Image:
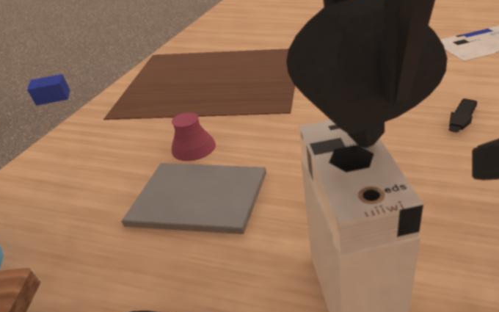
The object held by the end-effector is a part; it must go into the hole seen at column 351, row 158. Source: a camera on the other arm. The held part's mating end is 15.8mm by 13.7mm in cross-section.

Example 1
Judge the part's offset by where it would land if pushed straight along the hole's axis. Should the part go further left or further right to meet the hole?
left
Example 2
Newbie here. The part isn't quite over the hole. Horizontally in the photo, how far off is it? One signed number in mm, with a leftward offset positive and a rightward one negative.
-6 mm
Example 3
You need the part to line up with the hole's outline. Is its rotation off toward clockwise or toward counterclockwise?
It's off toward counterclockwise.
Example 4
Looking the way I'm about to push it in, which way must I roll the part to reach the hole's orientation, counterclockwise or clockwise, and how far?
Clockwise, 13°.
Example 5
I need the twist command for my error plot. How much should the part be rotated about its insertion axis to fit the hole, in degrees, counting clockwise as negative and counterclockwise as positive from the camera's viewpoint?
-13°
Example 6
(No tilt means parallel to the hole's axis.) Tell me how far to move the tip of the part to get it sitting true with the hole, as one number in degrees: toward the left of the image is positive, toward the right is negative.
3°
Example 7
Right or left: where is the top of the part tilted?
left
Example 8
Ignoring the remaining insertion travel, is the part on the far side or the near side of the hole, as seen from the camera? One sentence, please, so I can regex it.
It is on the far side.
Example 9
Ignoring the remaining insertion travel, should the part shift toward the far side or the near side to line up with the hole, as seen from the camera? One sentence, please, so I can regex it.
It should shift toward the near side.
